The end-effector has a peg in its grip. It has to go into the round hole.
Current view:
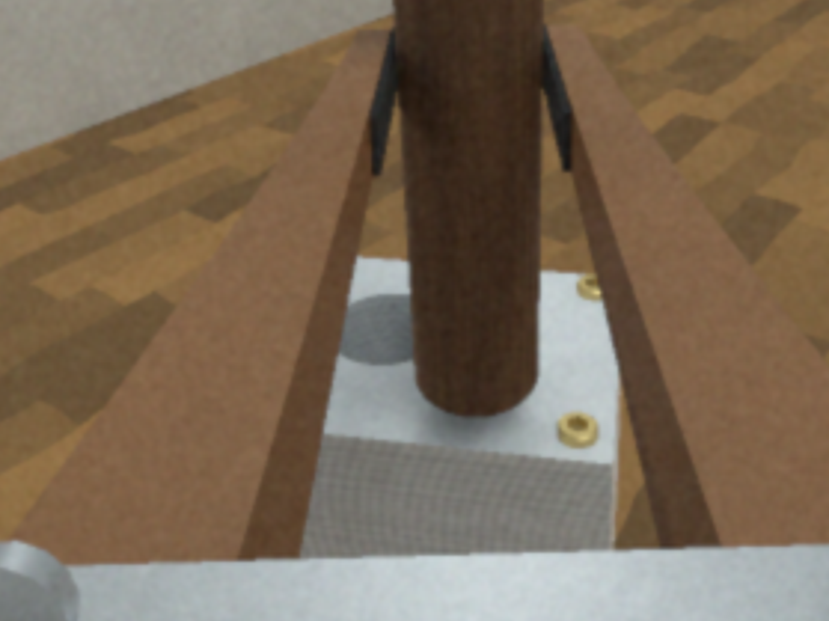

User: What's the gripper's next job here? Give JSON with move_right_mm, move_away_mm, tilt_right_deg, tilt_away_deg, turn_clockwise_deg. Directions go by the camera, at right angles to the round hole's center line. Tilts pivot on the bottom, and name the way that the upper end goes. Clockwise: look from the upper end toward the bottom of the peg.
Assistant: {"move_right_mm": -14.4, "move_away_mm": 22.3, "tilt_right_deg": 0, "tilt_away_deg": 6, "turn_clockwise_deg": 0}
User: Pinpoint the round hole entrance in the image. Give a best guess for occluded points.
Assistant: (387, 327)
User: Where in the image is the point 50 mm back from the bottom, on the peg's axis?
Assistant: (470, 92)
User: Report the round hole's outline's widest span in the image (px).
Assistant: 120 px
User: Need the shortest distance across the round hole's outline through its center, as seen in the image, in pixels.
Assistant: 71 px
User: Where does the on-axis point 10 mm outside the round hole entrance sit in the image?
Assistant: (385, 278)
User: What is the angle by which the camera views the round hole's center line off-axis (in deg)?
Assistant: 55 degrees
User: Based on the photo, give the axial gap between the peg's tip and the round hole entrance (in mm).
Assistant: 6 mm
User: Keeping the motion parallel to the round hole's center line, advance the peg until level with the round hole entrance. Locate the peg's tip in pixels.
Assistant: (477, 406)
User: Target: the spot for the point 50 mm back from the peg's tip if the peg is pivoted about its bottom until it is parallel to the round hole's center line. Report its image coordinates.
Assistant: (470, 76)
